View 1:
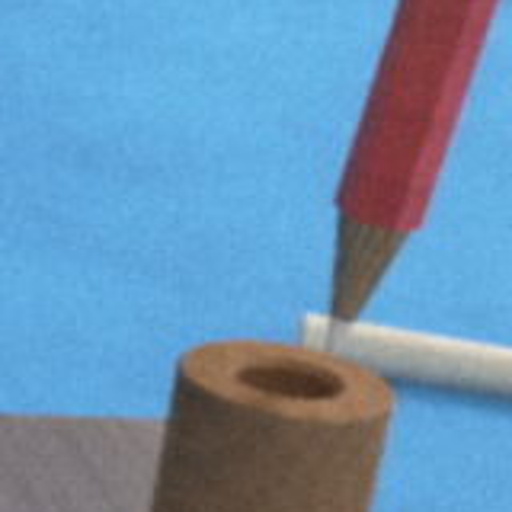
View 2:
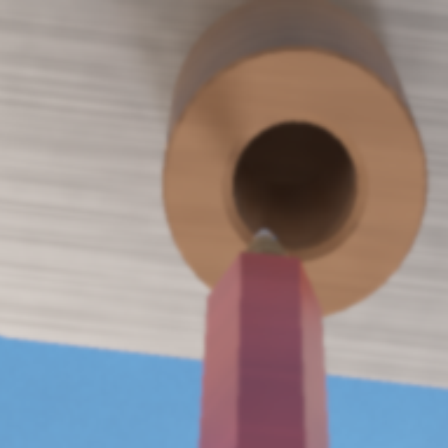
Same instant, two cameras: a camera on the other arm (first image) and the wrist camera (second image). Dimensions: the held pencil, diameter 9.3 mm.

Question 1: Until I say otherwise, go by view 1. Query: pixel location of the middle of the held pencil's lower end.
[330, 351]

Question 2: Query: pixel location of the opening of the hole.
[286, 377]

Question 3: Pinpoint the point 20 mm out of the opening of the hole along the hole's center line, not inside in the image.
[323, 194]

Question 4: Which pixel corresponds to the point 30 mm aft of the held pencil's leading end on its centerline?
[424, 73]

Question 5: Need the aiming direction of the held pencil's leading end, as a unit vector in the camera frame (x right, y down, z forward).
[-0.23, 0.89, 0.40]

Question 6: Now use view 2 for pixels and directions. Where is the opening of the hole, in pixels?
[295, 188]

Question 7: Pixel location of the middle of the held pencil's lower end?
[264, 235]

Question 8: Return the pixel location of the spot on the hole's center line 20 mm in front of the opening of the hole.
[301, 246]

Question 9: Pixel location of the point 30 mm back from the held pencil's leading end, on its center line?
[264, 383]

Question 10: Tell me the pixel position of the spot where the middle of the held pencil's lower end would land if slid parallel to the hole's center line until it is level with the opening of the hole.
[264, 224]

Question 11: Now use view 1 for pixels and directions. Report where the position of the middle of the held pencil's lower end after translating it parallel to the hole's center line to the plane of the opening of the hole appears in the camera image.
[323, 386]

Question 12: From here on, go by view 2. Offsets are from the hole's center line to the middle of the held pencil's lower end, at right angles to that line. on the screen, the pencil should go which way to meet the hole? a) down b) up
b

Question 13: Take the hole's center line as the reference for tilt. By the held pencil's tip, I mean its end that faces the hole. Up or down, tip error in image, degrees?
Up 7°

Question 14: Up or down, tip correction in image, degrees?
Down 7°

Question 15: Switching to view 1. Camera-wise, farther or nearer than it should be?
Nearer
